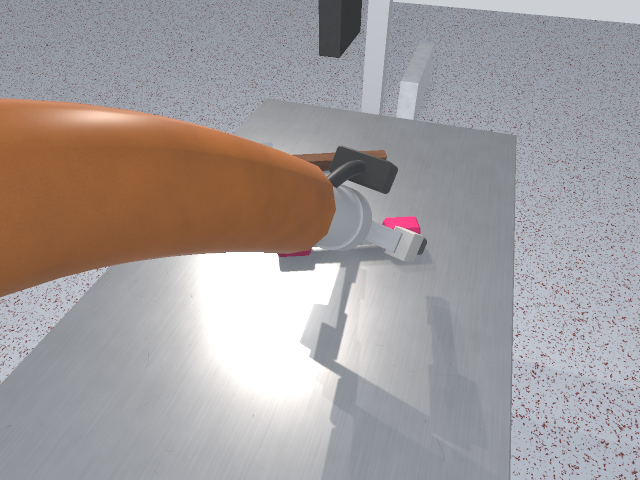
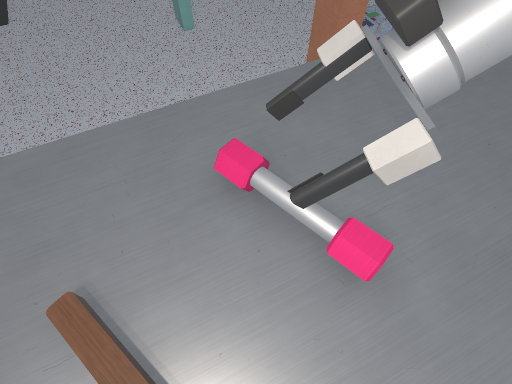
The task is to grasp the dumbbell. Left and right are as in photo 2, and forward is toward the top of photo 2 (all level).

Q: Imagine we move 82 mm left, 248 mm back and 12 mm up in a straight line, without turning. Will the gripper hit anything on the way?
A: No.
